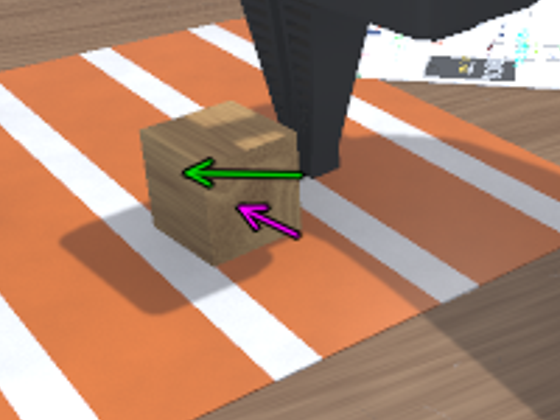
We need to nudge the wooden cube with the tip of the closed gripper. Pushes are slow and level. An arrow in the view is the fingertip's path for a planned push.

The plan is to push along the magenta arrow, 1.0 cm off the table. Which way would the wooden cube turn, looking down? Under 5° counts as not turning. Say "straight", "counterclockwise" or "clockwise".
straight
